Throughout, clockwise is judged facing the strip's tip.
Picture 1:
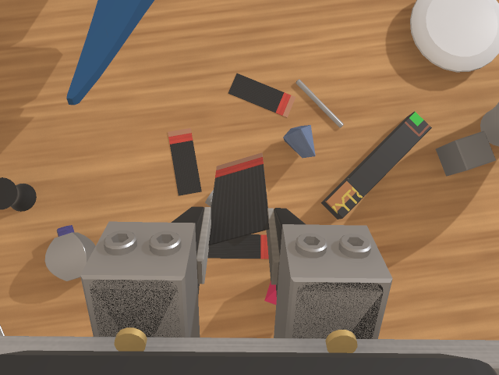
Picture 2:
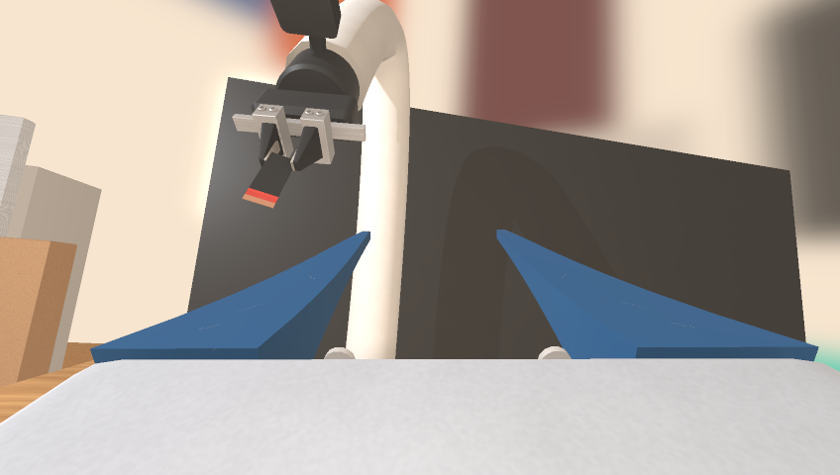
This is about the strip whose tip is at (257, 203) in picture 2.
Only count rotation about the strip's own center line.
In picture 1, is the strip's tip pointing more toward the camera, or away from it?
away
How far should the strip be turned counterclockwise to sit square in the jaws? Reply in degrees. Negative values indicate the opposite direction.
+19
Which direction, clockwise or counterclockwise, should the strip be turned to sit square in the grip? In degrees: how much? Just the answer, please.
counterclockwise, 19°
